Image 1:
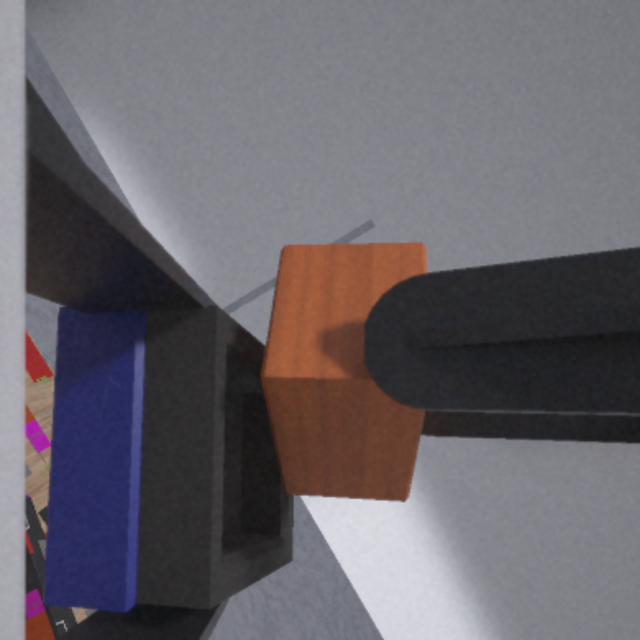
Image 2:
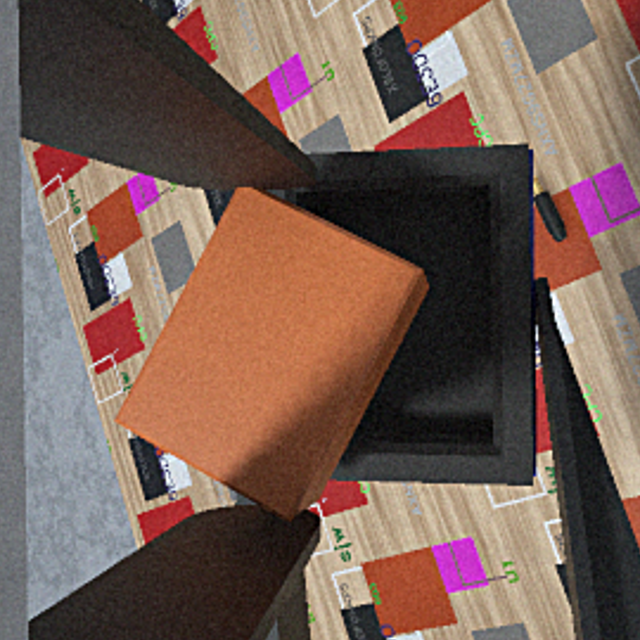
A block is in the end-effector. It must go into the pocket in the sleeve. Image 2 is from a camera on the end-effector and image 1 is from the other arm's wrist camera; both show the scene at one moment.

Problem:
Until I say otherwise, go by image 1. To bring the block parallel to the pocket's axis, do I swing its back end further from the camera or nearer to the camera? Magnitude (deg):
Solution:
6 degrees nearer

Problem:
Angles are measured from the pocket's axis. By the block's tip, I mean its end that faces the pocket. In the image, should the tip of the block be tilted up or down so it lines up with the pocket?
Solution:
down

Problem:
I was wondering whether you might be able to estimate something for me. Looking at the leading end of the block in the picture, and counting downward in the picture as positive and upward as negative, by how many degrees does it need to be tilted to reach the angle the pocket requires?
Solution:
+3°

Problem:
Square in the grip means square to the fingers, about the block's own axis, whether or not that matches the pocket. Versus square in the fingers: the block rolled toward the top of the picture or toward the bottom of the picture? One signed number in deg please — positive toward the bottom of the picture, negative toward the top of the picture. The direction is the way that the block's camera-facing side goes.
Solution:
-28

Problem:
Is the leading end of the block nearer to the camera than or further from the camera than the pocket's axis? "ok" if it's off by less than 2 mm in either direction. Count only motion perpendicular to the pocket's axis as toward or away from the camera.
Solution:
nearer

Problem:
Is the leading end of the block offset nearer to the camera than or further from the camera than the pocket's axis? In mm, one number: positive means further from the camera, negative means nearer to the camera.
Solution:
-5

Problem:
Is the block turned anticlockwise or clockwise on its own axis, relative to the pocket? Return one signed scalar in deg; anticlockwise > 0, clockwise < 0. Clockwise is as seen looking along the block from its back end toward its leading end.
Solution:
-28
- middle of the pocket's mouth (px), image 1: [263, 459]
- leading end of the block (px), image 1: [282, 379]
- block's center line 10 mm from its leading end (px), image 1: [326, 380]
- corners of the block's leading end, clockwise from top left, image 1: [280, 251], [296, 381], [283, 489], [260, 375]
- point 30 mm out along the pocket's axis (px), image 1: [391, 460]
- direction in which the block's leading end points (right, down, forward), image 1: [-0.98, -0.04, 0.19]
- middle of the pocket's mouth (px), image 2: [391, 316]
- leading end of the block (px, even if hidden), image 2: [298, 352]
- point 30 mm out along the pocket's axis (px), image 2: [369, 321]
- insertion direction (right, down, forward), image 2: [0.19, -0.01, 0.98]
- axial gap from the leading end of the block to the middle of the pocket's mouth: 6 mm
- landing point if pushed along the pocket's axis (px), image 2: [305, 350]
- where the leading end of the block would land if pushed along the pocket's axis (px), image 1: [256, 379]
